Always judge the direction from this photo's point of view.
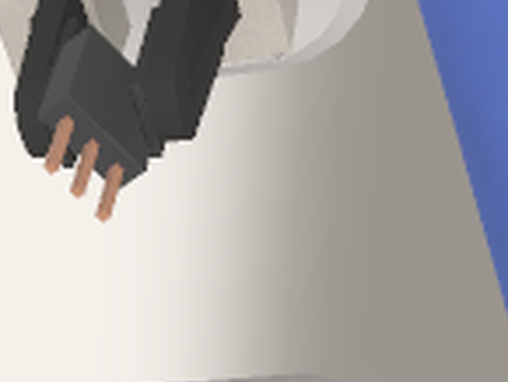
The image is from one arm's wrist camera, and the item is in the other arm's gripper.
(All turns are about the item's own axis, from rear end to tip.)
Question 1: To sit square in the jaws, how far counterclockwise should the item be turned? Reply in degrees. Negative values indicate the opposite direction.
-28

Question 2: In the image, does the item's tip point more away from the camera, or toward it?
Toward
